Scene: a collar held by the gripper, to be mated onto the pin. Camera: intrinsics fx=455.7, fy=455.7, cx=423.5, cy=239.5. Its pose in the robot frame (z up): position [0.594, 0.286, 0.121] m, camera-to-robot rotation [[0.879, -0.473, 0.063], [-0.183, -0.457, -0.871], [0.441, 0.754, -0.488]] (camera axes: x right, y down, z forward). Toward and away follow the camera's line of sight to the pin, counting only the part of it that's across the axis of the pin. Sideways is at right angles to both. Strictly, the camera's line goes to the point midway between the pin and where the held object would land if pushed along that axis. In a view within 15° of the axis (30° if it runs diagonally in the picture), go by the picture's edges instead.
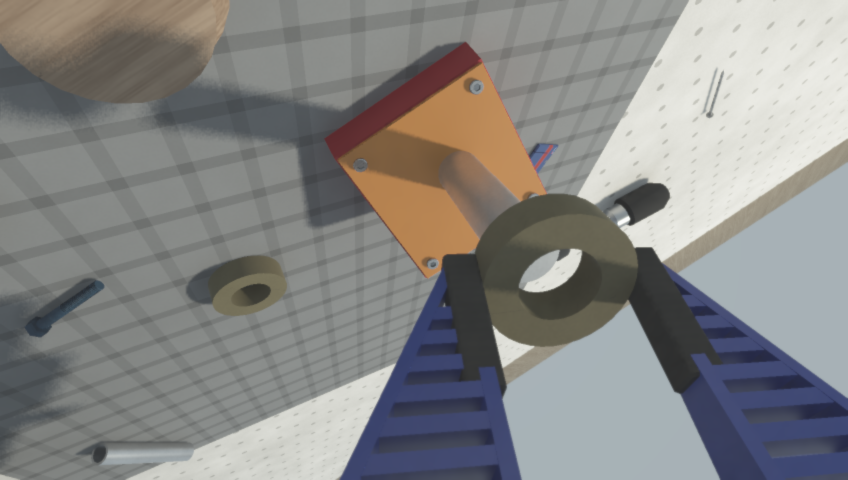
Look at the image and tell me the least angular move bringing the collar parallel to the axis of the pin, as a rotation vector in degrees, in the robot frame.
[2, 5, -3]

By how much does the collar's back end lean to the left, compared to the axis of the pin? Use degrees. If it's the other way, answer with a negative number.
5

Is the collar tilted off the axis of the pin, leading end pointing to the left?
No

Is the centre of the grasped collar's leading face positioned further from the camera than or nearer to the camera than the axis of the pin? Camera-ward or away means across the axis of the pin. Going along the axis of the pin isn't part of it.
Nearer

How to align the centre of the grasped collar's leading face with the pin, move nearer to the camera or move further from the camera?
Further

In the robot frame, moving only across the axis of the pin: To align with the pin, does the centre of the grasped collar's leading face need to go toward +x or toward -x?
+x

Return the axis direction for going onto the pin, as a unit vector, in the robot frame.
[0.08, -0.49, -0.87]
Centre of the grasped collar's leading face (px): (543, 259)
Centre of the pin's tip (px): (529, 255)
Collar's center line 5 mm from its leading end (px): (551, 272)
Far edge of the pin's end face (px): (545, 274)
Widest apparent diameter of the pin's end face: 64 px
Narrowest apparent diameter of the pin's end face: 49 px
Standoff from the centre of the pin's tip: 13 mm
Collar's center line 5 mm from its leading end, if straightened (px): (554, 272)
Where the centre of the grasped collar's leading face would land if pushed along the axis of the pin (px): (518, 231)
